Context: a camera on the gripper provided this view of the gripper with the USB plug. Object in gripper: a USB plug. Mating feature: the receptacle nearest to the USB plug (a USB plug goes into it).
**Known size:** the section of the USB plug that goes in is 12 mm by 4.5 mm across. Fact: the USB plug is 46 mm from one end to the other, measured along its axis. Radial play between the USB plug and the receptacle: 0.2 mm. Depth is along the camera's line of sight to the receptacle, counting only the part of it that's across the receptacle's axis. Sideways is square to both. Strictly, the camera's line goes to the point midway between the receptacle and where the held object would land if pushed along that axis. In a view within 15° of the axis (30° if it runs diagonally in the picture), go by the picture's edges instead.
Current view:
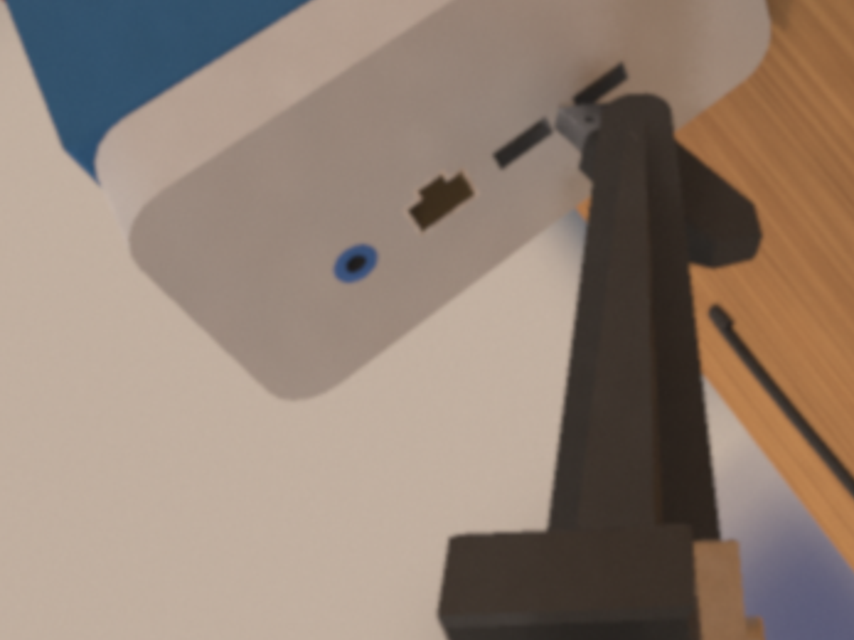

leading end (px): (582, 114)
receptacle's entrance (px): (600, 87)
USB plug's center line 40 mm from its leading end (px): (713, 230)
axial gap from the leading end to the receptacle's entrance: 2.4 mm
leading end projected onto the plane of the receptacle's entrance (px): (575, 108)
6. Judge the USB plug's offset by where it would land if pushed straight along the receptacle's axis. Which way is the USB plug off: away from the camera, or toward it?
toward
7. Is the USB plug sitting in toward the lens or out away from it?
in
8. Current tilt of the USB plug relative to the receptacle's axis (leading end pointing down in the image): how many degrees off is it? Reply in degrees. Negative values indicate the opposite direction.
0
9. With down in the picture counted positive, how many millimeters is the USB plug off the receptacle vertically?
6.2 mm
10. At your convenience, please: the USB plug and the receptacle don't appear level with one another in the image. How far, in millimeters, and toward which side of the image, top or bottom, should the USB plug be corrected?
Toward the top, 6.2 mm
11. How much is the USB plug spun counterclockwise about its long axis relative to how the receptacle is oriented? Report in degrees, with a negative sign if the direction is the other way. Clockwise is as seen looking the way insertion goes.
-35
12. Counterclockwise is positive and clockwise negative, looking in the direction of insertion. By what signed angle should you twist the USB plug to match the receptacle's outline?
+35°
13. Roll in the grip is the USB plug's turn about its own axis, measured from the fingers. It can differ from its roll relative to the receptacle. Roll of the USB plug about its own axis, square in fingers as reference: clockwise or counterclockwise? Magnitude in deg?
clockwise, 22°
